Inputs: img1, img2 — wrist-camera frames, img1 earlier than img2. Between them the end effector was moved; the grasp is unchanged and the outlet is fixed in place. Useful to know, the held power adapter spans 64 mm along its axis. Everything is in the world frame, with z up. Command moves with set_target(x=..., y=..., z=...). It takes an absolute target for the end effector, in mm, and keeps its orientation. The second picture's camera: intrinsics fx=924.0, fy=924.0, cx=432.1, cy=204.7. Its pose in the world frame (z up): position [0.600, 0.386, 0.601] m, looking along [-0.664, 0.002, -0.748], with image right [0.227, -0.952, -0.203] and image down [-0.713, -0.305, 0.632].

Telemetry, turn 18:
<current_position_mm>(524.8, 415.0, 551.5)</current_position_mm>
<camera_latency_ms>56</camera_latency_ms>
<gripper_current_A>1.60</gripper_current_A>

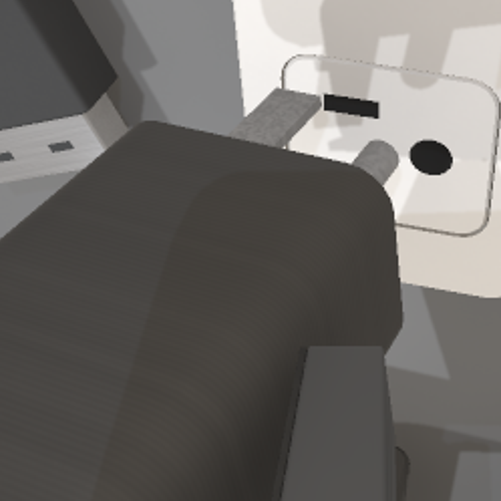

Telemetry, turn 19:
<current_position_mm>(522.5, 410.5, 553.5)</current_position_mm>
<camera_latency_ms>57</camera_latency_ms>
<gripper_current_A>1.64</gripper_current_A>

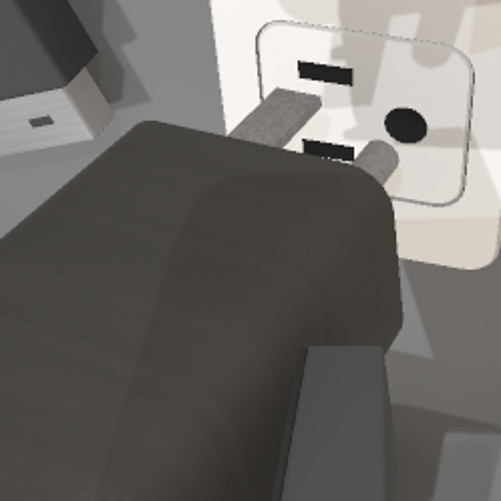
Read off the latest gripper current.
1.64 A
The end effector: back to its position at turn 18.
set_target(x=524.8, y=415.0, z=551.5)
